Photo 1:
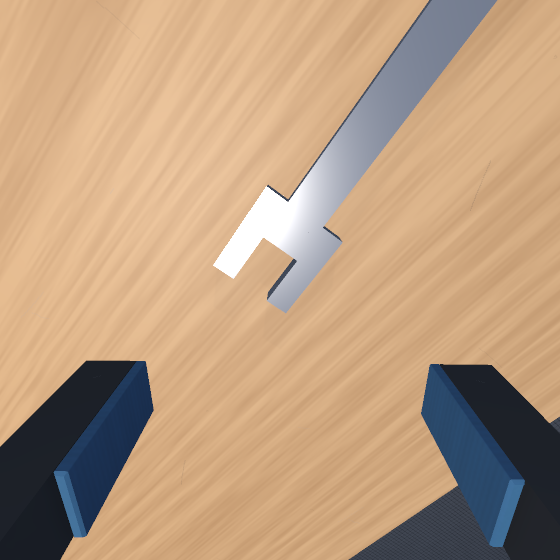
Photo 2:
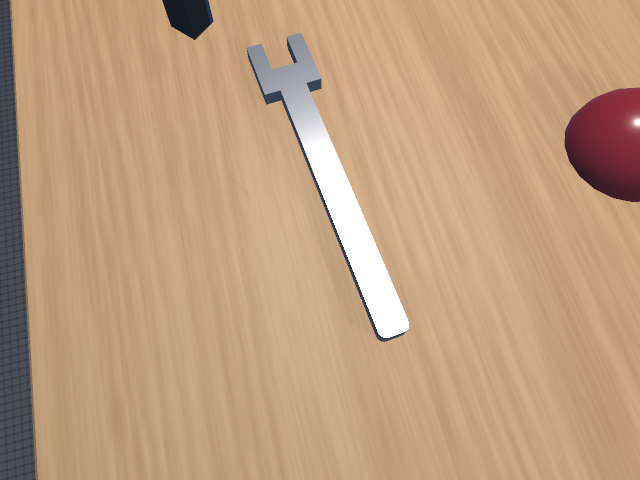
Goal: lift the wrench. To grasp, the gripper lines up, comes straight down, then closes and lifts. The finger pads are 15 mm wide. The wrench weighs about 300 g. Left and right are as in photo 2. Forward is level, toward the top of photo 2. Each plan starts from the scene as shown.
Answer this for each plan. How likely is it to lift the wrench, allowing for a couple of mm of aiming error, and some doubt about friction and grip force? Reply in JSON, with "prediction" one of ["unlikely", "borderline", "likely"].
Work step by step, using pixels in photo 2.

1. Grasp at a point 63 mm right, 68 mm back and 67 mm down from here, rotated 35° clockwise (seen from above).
Open fingertips: [302, 169] and [410, 134]
Their height above the table: 3 mm
Way in: clear.
The fingers overlap it by 7 mm from their tips.
Width at the pads: 16 mm
Once gripped, the pads press on it head-on.
Weight: about 300 g
Center of mass: [322, 161], 1 mm horizontally from the middle of where it's gripped
The pads can hold that.
Answer: {"prediction": "likely"}

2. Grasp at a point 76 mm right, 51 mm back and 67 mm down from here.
Open fingertips: [345, 169] and [406, 90]
Their height above the table: 3 mm
Way in: a finger hits the wrench at [336, 161].
Answer: {"prediction": "unlikely"}
